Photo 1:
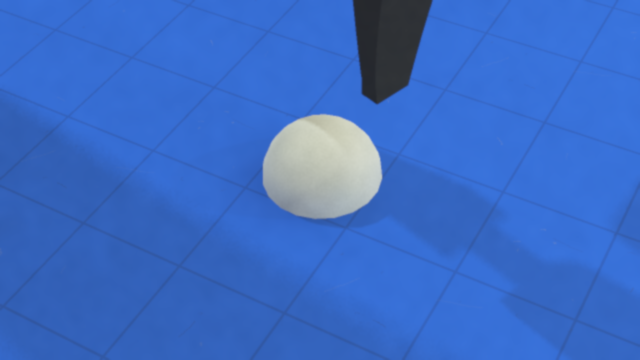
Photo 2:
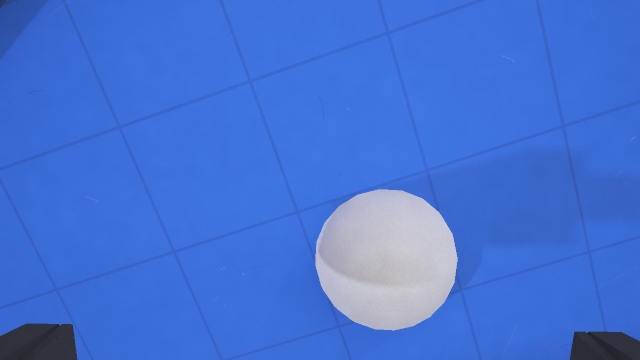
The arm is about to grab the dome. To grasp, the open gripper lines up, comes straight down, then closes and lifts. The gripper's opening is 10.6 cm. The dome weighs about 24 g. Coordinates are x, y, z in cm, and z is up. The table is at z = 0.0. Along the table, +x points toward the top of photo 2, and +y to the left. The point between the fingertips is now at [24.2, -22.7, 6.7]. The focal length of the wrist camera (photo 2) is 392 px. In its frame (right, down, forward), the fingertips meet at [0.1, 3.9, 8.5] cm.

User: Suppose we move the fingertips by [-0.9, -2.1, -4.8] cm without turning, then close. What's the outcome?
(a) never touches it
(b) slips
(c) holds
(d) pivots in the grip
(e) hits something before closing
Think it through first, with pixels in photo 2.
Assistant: Open fingertips: [227, 289] and [539, 293]
Their height above the table: 1.9 cm
Way in: clear.
The fingers overlap it by 0.7 cm from their tips.
They meet a corner or a slope.
That's too steep for friction to hold.
Answer: b
